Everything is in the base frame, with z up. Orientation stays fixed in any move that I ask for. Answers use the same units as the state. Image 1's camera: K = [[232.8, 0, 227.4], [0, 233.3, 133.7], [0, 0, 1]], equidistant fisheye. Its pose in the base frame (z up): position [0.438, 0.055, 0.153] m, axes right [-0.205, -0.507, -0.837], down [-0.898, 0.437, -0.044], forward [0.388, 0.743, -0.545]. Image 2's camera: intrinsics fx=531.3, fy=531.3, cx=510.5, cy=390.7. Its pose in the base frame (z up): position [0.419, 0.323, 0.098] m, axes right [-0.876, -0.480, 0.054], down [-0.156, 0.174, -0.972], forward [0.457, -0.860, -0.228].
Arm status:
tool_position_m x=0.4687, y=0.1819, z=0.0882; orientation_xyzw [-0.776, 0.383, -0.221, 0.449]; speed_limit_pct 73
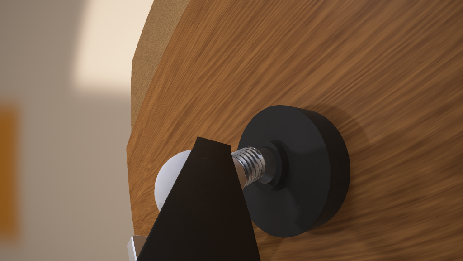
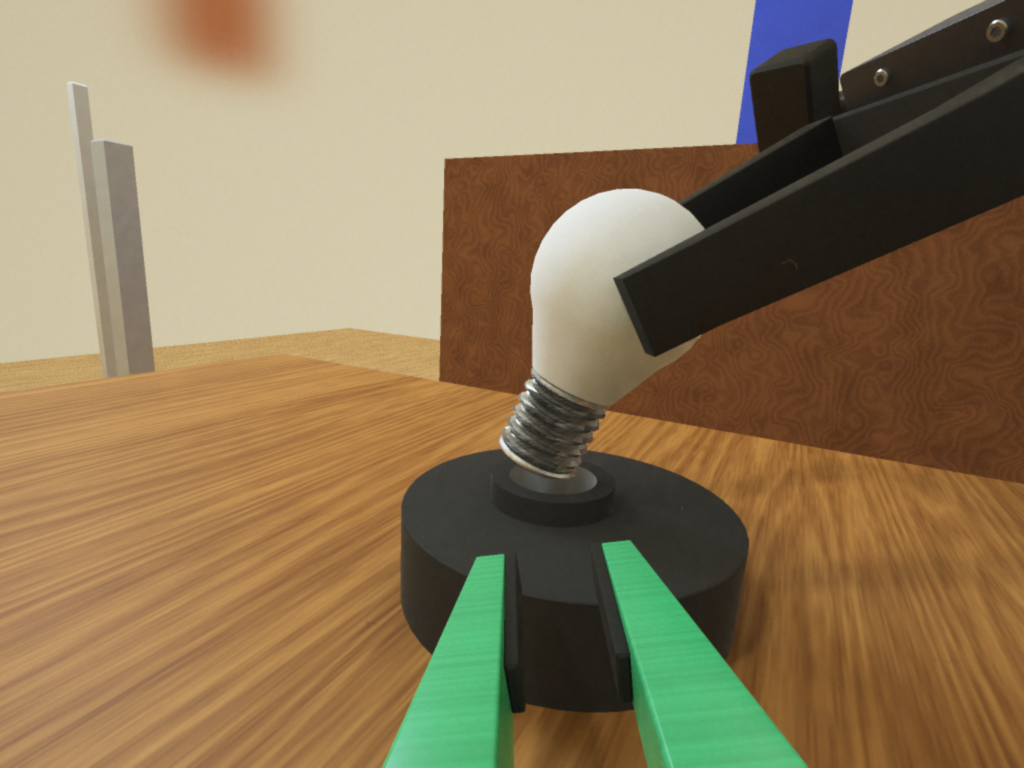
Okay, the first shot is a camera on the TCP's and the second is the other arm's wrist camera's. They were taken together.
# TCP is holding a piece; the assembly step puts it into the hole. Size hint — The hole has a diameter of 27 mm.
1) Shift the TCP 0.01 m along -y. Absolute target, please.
x=0.4687, y=0.1719, z=0.0882
